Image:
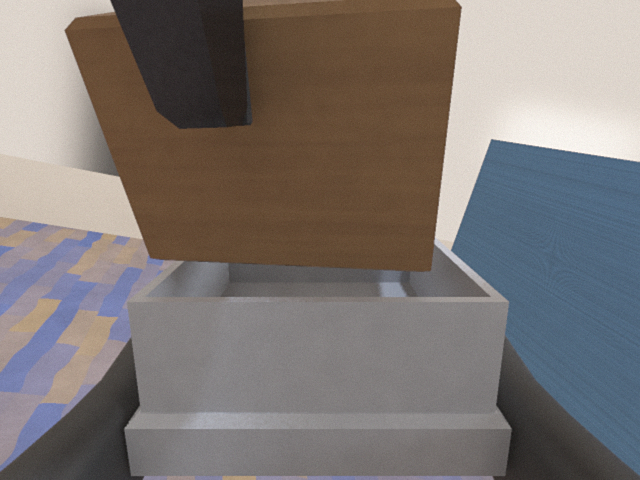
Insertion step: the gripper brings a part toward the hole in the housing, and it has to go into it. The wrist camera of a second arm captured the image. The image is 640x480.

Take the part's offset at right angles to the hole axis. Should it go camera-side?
Yes.

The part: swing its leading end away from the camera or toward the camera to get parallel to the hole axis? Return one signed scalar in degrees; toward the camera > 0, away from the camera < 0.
+19

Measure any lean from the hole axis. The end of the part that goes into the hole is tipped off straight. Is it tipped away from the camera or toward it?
away

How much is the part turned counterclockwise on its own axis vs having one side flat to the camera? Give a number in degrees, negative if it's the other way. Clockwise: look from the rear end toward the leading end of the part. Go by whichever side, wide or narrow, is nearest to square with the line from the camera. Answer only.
-13

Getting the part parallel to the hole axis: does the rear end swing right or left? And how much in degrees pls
Right, 4°

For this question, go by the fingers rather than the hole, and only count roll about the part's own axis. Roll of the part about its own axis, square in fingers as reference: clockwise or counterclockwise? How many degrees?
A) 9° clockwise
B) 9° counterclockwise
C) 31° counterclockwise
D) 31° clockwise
B

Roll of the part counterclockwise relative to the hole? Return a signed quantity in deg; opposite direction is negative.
-9

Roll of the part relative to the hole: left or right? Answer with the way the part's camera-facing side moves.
Left
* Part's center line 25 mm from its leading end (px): (293, 33)
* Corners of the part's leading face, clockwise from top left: (241, 160), (411, 160), (421, 271), (162, 260)
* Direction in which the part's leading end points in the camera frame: [0.06, 0.83, 0.55]
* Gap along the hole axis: 7.9 mm
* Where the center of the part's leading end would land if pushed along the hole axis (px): (308, 247)
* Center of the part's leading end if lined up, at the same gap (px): (318, 202)
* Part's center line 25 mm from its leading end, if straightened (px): (307, 37)
